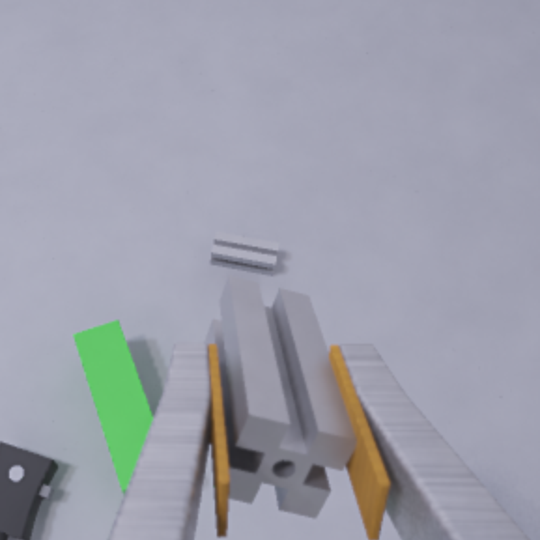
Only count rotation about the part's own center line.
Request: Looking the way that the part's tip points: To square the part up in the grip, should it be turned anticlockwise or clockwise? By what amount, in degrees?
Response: Anticlockwise, 16.0°
